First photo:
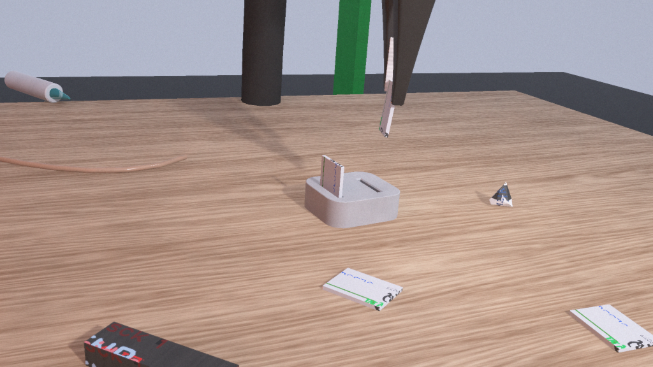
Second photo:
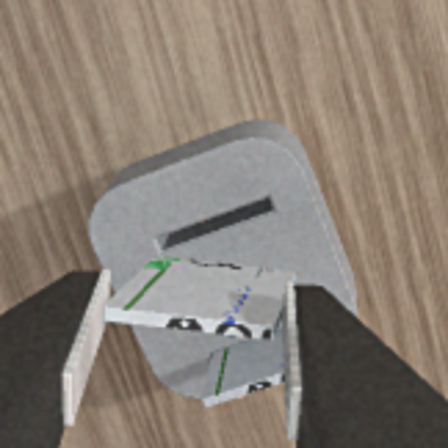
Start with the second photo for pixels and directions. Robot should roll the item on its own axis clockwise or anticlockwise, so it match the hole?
anticlockwise

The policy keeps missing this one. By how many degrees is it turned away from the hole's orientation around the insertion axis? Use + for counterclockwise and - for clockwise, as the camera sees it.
-26°

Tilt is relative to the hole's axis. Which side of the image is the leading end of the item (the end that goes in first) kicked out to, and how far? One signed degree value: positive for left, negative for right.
-6°

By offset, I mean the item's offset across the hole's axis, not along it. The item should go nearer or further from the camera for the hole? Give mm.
Further, 5.9 mm.

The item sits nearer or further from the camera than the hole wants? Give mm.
Nearer, 5.9 mm.

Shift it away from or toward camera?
Away

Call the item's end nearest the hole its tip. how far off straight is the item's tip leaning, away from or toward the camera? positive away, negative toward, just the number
+6°

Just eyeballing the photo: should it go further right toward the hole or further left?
It should go further left.
